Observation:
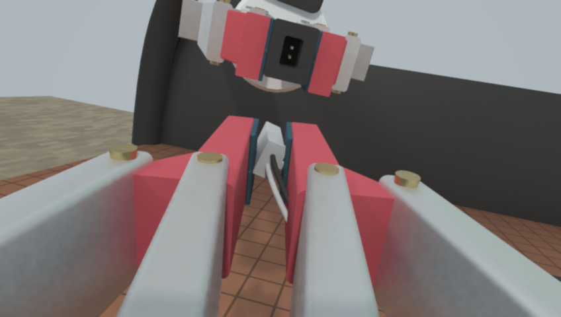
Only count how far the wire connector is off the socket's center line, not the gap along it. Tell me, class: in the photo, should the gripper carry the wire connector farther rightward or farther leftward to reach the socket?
It should carry it farther rightward.
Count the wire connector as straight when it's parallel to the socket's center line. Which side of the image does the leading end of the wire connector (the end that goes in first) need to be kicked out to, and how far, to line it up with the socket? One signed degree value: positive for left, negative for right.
-2.7°
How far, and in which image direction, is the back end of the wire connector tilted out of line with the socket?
2.7° to the right
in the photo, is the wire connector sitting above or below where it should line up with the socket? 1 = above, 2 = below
2
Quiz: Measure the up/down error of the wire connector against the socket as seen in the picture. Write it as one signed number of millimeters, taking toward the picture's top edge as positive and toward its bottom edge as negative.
-27.2 mm
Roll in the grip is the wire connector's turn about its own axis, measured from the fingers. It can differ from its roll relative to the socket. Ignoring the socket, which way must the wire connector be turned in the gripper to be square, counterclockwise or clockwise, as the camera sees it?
It must be turned counterclockwise in the gripper.
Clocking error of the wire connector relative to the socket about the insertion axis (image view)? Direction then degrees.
CW 13.6 deg
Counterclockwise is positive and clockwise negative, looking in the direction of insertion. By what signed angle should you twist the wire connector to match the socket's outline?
+13.6°
